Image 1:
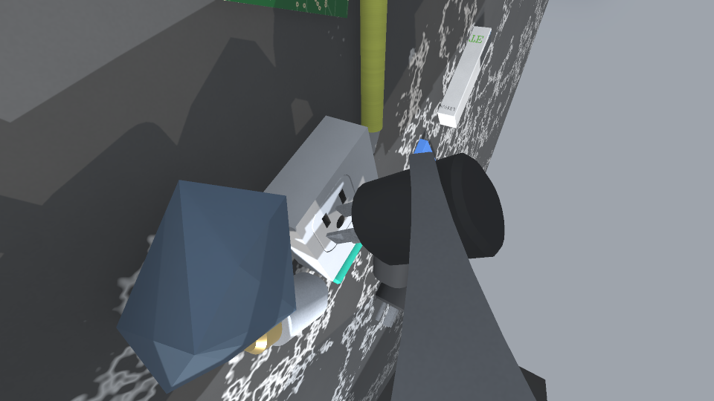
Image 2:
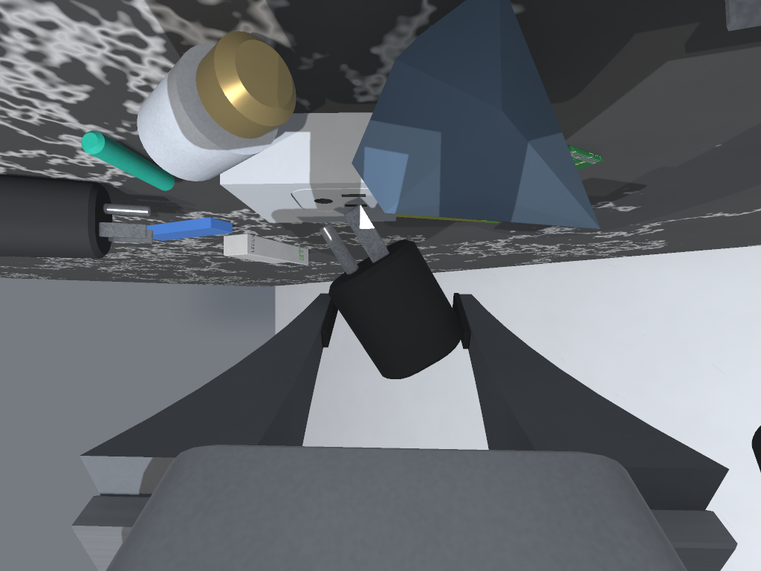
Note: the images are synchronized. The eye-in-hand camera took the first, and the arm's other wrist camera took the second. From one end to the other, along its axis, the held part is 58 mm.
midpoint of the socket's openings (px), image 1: (337, 214)
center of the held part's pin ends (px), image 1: (344, 231)
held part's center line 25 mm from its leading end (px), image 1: (393, 221)
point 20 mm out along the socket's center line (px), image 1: (378, 232)
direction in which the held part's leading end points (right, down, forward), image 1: [-0.74, 0.20, 0.64]
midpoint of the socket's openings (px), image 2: (340, 201)
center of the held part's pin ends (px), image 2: (339, 216)
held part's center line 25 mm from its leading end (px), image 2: (377, 278)
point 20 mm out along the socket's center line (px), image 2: (340, 257)
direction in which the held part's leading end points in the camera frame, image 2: [-0.51, -0.83, -0.23]
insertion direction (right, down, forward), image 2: [-0.01, -1.00, 0.05]
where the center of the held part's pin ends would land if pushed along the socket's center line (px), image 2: (339, 196)
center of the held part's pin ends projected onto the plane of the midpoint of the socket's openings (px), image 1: (330, 225)
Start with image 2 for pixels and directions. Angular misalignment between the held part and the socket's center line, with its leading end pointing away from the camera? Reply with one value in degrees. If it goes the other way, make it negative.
-15
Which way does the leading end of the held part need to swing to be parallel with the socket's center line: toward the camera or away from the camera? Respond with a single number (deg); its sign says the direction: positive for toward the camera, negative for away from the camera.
-15
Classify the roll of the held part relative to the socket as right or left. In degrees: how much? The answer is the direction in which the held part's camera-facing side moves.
left, 2 degrees
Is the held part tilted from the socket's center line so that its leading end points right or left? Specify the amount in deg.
left, 32 degrees
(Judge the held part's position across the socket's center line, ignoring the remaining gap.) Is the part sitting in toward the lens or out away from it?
in
